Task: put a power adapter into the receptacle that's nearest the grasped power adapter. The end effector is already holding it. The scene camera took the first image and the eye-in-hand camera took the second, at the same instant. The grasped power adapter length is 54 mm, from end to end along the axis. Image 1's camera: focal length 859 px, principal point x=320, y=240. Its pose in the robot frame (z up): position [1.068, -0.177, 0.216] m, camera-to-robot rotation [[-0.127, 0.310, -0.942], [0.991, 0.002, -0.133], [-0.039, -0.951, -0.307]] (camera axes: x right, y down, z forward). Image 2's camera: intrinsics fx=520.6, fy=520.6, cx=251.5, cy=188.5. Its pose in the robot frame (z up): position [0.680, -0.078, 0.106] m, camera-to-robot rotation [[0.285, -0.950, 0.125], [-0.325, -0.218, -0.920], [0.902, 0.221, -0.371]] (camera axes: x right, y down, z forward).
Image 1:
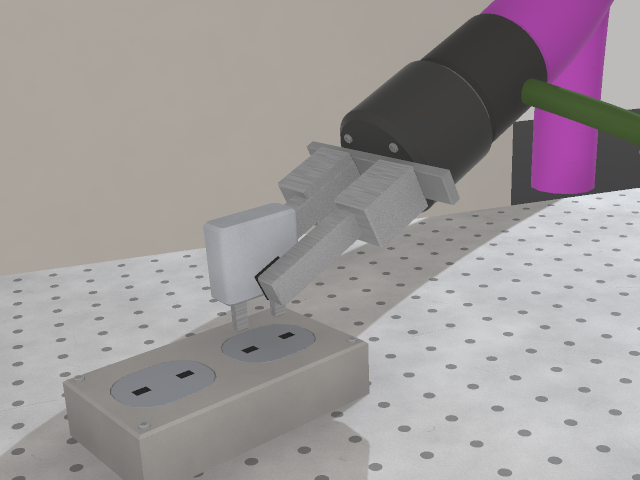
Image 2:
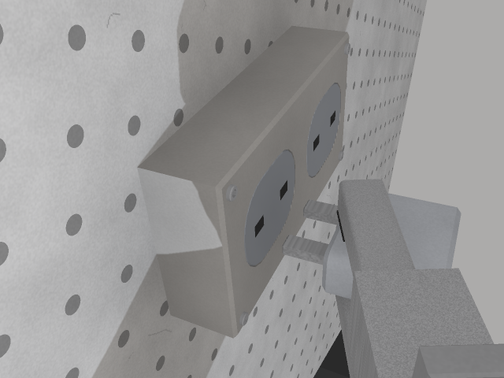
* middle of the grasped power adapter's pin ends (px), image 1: x=260, y=321
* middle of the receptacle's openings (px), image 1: x=268, y=342
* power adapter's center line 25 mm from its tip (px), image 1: x=255, y=273
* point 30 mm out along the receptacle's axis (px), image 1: x=264, y=283
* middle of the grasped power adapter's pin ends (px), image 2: x=295, y=225
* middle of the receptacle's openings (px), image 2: x=272, y=207
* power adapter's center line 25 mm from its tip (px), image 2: x=364, y=241
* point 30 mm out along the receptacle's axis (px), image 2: x=352, y=228
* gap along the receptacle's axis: 9 mm
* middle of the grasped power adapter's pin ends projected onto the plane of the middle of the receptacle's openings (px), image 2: x=272, y=219
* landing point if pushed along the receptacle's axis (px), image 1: x=261, y=339
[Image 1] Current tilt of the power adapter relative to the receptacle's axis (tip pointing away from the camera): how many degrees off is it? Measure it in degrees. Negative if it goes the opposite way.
1
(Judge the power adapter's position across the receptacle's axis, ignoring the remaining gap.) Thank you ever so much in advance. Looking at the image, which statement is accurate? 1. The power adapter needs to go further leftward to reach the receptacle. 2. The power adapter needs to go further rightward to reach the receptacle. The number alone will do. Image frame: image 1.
2
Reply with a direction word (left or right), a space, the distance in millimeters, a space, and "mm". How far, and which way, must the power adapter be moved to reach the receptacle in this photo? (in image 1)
right 3 mm
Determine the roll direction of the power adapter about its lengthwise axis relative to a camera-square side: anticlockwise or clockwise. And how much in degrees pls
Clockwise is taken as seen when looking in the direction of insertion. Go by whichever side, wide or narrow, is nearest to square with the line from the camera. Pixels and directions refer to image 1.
33° anticlockwise
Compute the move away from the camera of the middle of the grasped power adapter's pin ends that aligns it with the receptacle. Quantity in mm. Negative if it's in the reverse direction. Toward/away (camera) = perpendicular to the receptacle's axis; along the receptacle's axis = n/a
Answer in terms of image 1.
-5
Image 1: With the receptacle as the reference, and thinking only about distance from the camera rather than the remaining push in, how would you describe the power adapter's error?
Further from the camera than the target
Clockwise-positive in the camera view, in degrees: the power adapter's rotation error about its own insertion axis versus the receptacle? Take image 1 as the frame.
2°
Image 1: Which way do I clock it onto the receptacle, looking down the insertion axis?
Counterclockwise
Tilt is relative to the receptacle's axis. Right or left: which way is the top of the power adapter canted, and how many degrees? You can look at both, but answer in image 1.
Left, 2 degrees
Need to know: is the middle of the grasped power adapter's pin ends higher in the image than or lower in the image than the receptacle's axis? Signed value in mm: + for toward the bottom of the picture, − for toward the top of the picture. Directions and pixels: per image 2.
4
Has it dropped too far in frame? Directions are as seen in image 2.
Yes
